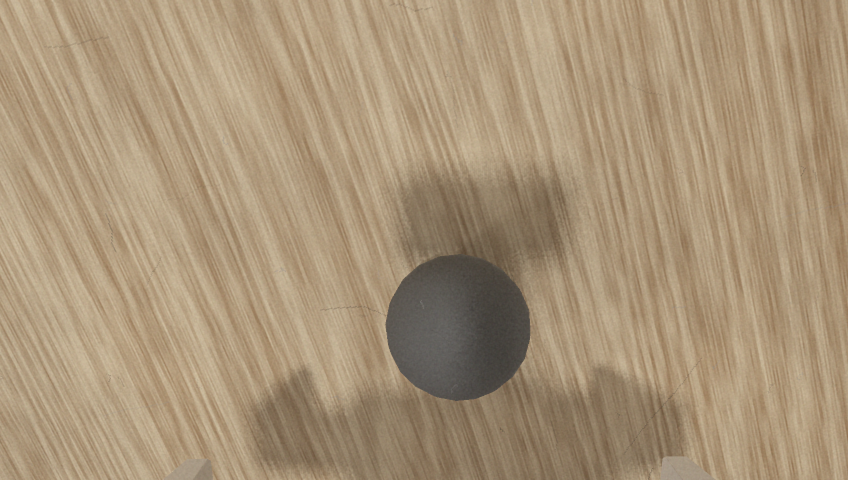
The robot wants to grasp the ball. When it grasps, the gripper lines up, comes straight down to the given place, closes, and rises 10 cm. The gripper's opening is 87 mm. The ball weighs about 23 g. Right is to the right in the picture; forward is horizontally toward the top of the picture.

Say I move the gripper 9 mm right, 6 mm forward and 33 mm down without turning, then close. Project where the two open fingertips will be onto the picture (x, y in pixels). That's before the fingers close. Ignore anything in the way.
(294, 370) and (647, 367)

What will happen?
The fingers miss it, and close on air.
